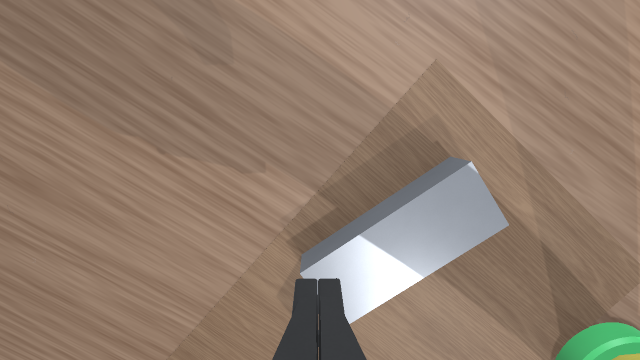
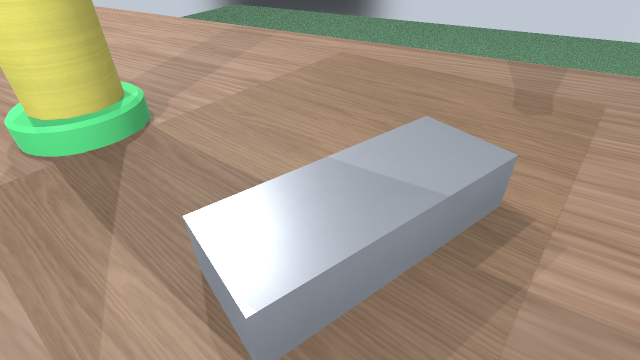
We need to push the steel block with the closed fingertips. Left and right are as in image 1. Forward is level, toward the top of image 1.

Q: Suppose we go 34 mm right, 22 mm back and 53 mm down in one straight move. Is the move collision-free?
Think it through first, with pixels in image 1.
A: Path of the gripper's tip: [317, 295] to [371, 278]
Height above the table: 110 mm to 57 mm
Nothing is in the way.
Answer: Yes.
